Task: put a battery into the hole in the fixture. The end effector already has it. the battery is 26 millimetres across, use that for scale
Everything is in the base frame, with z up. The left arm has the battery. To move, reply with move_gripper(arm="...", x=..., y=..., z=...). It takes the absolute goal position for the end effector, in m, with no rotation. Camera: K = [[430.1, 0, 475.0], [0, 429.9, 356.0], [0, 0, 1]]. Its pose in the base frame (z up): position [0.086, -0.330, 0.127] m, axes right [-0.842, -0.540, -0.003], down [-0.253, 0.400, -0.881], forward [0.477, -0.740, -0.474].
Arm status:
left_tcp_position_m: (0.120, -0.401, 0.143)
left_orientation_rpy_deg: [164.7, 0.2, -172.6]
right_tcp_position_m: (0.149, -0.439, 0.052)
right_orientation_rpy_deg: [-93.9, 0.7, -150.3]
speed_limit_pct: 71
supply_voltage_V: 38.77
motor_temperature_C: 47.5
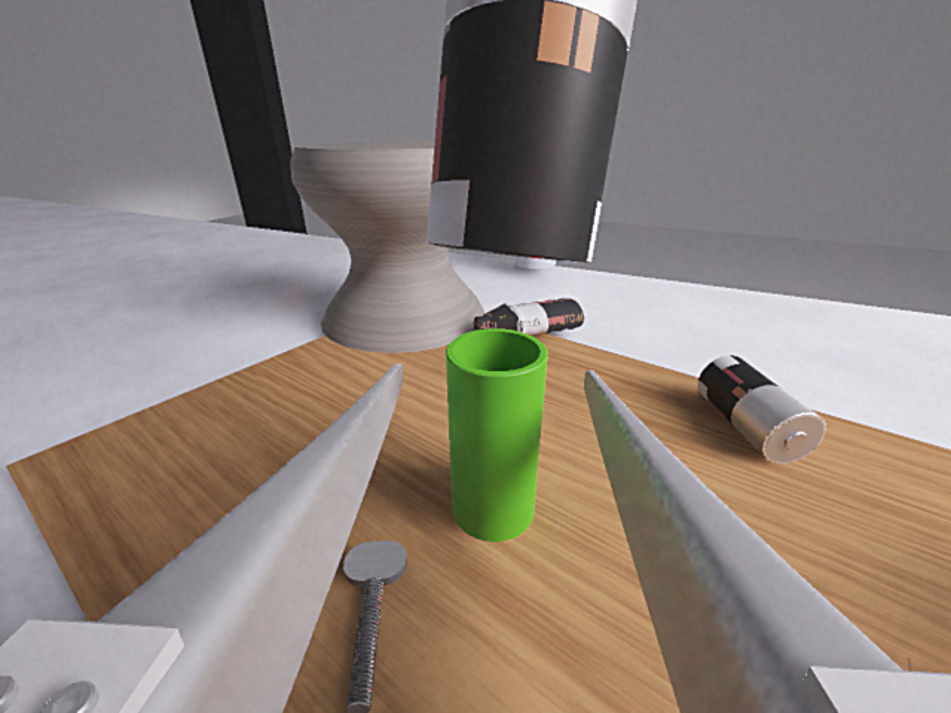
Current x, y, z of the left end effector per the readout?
(0.120, -0.401, 0.143)
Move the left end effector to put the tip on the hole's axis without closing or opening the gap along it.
move_gripper(arm="left", x=0.145, y=-0.442, z=0.143)
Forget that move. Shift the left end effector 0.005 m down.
move_gripper(arm="left", x=0.120, y=-0.401, z=0.138)
